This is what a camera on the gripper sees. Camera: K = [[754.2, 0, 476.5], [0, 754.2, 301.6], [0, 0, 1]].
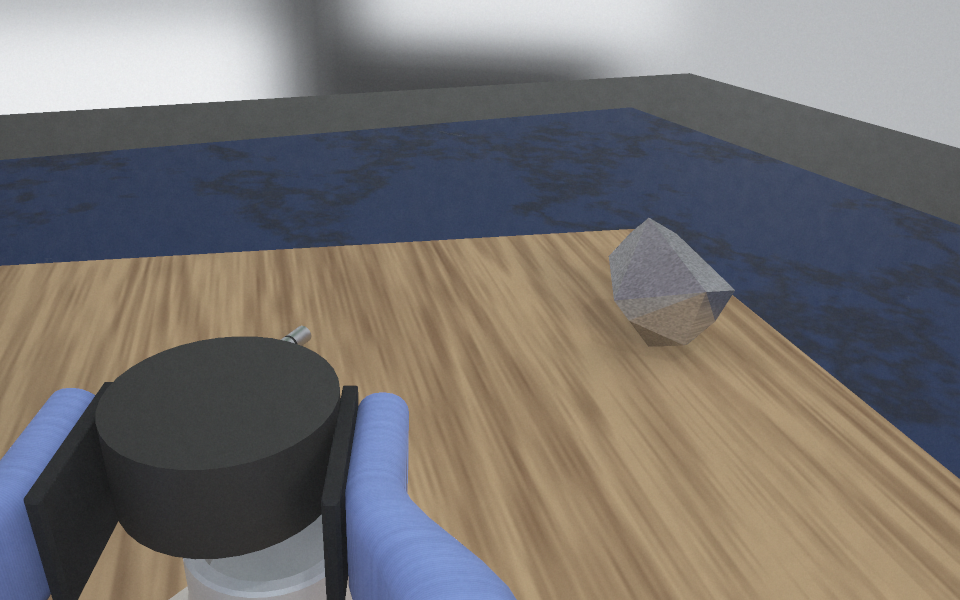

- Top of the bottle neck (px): [272, 525]
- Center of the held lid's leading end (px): [233, 478]
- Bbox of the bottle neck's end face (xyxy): [185, 471, 356, 591]
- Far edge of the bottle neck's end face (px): [265, 472]
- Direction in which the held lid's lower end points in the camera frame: [-0.05, 0.89, 0.46]
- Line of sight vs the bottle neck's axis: 46.9°
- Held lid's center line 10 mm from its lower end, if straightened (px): [225, 418]
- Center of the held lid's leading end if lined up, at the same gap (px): [267, 471]
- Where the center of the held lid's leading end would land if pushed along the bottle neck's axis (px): [240, 532]

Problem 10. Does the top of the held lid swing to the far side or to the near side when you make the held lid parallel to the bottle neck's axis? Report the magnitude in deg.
0.1° to the near side

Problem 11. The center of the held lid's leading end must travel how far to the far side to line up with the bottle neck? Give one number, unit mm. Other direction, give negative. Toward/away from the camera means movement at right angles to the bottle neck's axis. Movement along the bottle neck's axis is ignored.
0.2

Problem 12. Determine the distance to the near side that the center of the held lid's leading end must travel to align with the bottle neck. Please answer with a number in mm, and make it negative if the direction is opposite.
-0.2
